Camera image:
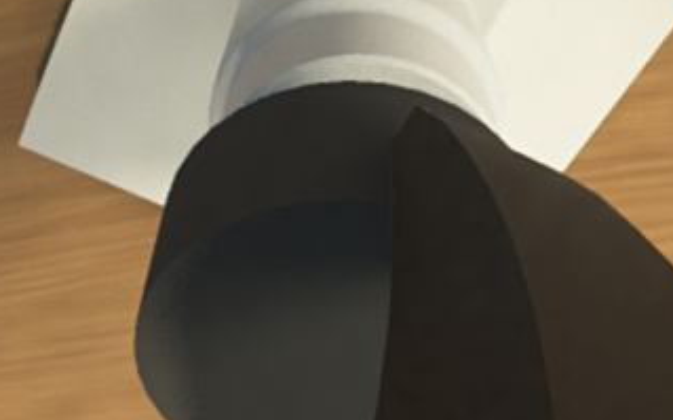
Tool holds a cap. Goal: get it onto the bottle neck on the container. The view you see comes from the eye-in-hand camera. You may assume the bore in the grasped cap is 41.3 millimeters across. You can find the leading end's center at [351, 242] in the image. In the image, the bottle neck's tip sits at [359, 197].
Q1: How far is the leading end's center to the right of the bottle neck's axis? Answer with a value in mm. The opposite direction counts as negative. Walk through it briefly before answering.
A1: Leading end at [351, 242], bottle neck at [359, 197]
Gap along the axis ≈ 11.4 mm
Pushed straight on, it lands at [351, 194]
Its miss has a component of 8.4 px to the left
Scale that way ≈ 7.57 px/mm
Offset = 8.4 / 7.57 = 1.1 mm
Final answer: -1.1
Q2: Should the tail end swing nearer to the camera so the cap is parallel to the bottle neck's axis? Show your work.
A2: If it were straight, the cap would be seen about 34° from end-on
It's seen about 41° from end-on
Its tail end leans 41 - 34 = 7° further from the camera, so its leading end points nearer to the camera
Final answer: Yes
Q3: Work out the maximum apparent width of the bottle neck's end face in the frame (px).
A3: 290
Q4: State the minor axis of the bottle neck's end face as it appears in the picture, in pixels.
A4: 247
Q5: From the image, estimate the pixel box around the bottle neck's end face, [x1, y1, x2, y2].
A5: [214, 63, 504, 311]
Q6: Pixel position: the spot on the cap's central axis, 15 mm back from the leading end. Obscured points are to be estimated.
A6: [350, 331]
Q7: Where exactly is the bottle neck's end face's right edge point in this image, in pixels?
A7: [504, 196]
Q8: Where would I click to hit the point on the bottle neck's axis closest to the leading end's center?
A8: [361, 245]
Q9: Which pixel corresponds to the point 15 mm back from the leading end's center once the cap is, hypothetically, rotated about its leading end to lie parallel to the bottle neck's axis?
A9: [352, 319]
